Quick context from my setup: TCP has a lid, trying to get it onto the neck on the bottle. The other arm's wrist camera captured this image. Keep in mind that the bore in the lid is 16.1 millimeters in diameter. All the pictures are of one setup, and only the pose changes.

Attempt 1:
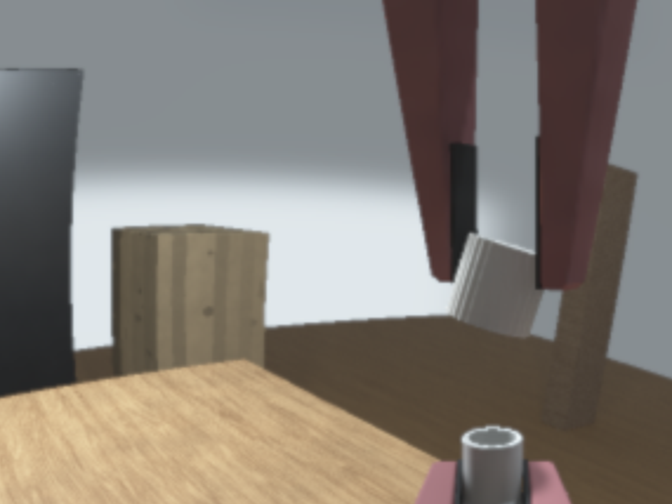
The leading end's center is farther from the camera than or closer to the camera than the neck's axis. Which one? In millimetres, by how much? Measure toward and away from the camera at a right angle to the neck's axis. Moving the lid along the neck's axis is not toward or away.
1.5 mm farther

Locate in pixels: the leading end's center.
(487, 322)

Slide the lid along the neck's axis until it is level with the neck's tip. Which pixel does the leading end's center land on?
(488, 435)

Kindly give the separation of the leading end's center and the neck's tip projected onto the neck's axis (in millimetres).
27.8

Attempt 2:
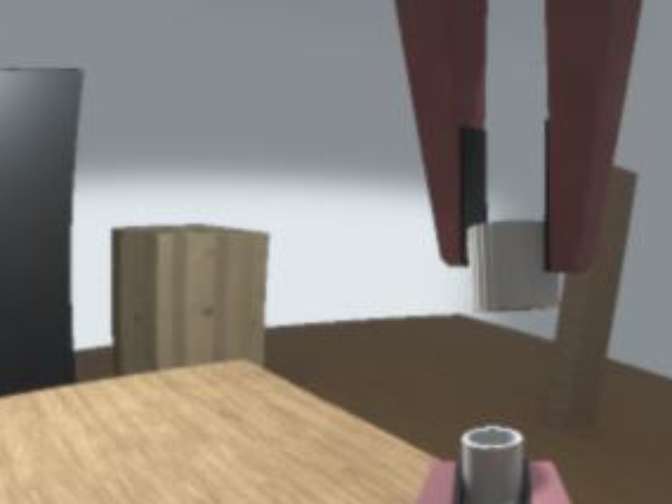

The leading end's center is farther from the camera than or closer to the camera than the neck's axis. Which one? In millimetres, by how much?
0.7 mm closer

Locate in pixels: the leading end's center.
(515, 309)

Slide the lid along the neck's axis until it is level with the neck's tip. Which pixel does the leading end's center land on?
(514, 438)

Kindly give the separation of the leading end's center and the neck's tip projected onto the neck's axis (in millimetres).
31.4

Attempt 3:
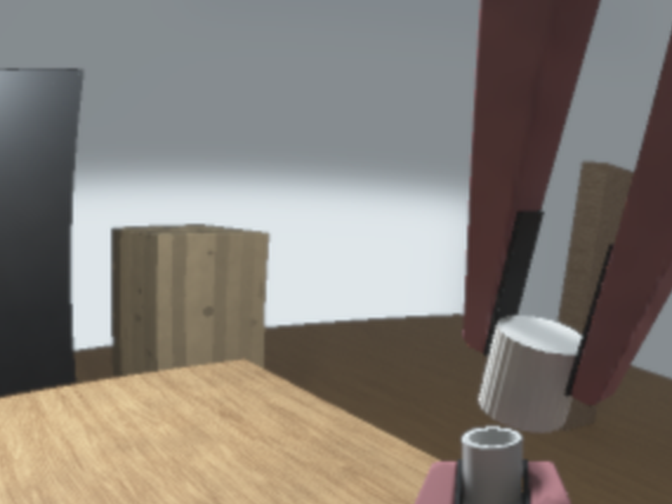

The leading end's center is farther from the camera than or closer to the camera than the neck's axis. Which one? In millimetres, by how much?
7.3 mm closer

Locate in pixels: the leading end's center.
(522, 409)

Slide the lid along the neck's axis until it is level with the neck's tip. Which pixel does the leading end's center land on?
(521, 448)

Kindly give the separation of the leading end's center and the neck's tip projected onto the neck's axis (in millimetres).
9.5

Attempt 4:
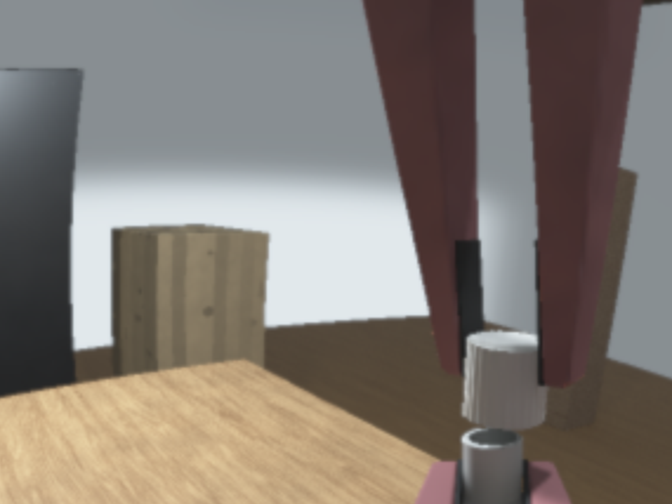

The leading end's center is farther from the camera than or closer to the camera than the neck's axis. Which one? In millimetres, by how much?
4.7 mm farther

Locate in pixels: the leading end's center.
(504, 414)

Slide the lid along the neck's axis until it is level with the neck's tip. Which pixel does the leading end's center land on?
(504, 430)

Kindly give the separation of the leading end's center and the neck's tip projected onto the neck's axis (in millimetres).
4.2

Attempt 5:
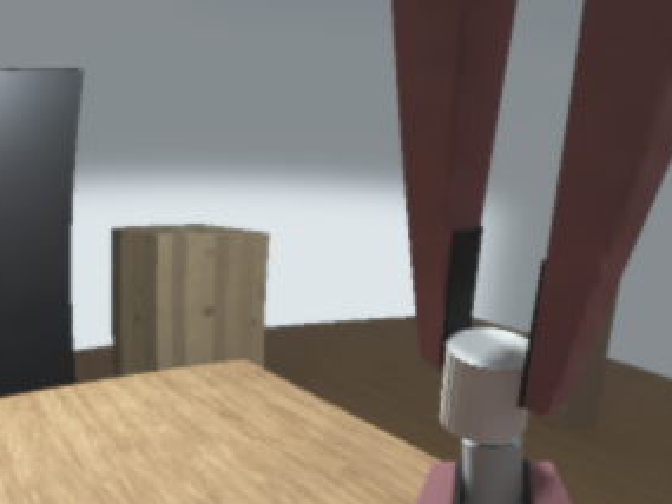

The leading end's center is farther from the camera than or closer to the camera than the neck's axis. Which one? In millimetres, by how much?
4.2 mm closer

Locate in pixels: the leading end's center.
(483, 419)

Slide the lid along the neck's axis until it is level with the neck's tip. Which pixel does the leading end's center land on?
(483, 443)

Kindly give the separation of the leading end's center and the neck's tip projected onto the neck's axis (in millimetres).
6.0

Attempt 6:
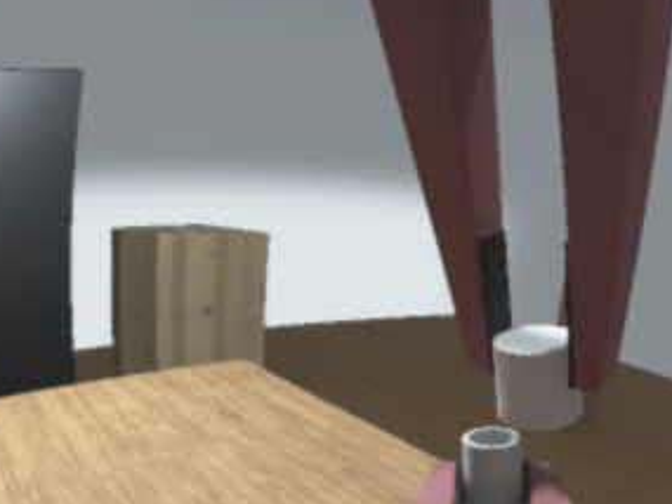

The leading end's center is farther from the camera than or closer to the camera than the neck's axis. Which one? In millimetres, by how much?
3.0 mm farther

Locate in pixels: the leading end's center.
(539, 411)

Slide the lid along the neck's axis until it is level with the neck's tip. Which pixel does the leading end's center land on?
(539, 433)

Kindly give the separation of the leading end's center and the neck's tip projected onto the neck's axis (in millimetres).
5.6

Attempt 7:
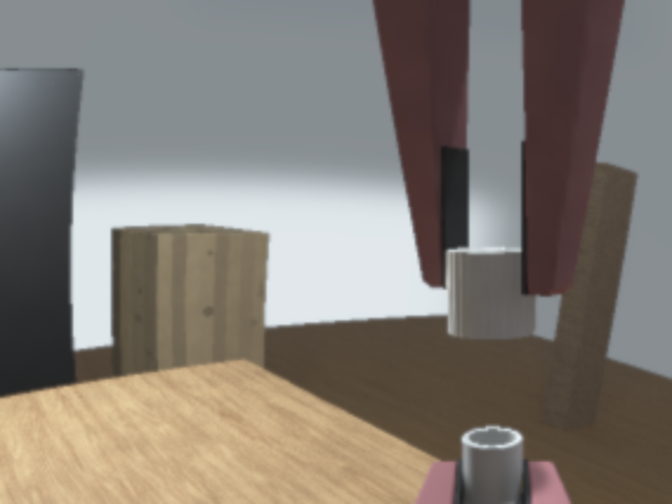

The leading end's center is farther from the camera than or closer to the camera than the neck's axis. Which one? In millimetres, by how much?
0.0 mm

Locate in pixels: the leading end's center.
(491, 331)

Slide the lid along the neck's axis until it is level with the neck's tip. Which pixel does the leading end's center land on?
(492, 437)

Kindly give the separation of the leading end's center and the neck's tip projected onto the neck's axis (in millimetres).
26.1
